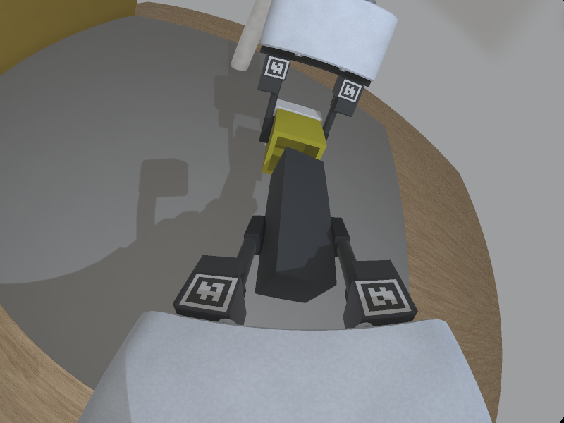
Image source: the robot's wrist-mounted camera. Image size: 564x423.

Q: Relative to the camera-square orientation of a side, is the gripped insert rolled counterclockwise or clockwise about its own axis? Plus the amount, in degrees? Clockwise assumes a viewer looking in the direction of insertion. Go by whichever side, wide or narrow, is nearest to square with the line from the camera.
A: 25 degrees clockwise
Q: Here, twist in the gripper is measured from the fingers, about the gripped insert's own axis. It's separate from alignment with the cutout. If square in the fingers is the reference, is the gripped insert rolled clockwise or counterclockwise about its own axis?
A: Clockwise
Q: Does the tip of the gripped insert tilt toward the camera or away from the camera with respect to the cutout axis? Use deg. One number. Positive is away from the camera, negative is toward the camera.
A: 0
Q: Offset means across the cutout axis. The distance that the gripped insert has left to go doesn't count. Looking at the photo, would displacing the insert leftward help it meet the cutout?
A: Yes
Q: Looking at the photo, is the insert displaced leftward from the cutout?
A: No
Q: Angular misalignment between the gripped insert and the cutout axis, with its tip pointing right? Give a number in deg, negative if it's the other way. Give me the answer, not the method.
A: +1
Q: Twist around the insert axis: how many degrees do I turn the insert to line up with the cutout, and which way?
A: 7°, counterclockwise
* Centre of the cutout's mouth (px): [292, 159]
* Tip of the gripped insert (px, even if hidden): [296, 168]
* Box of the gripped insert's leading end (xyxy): [272, 146, 322, 186]
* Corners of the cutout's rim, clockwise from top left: [277, 136], [320, 148], [305, 179], [267, 170]
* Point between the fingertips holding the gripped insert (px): [296, 225]
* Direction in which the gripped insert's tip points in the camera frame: [0.06, -0.74, 0.67]
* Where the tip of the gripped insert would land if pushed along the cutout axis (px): [296, 159]
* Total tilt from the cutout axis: 1 degree
